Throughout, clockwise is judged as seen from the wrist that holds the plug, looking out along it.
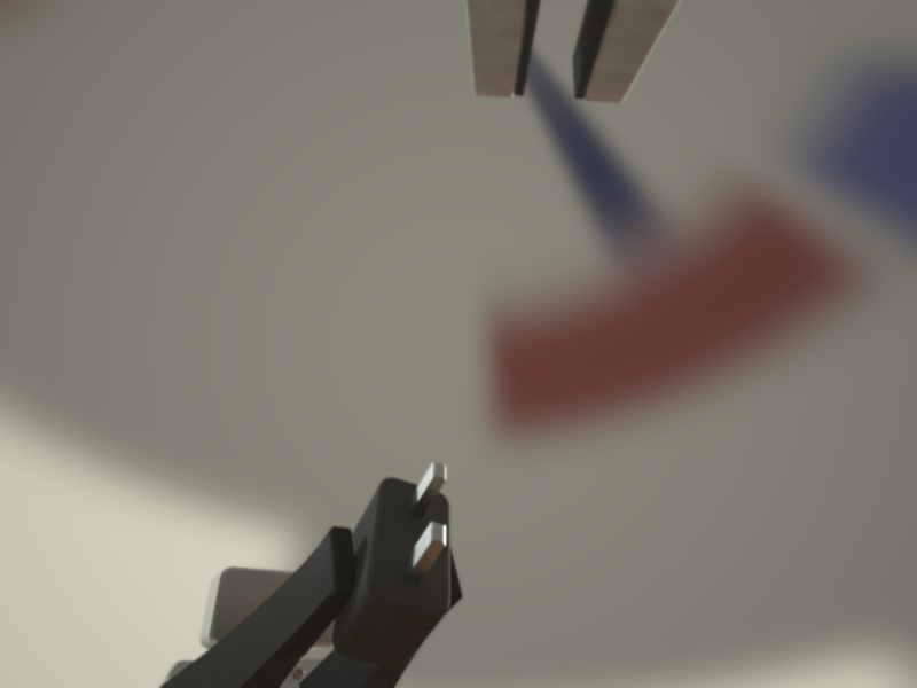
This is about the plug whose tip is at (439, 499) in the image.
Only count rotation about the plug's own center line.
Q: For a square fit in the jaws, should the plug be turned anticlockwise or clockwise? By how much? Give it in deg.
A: 15 degrees clockwise
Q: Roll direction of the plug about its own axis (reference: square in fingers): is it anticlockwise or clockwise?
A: anticlockwise
